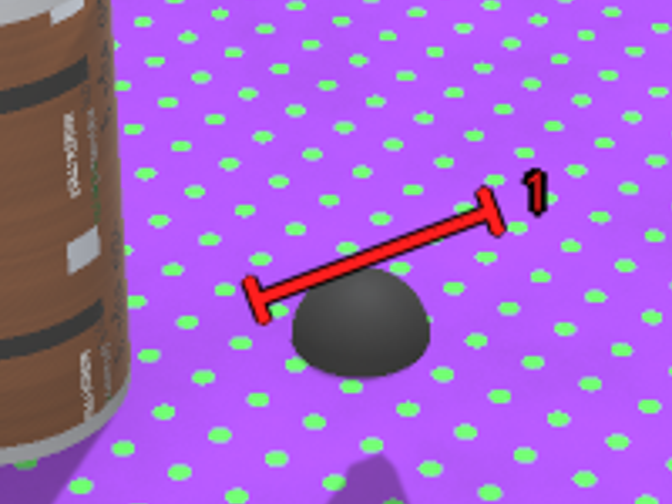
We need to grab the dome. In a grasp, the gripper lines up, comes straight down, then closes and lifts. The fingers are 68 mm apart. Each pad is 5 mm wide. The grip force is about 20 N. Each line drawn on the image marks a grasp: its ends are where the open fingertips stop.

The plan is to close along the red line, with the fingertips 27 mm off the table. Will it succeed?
No
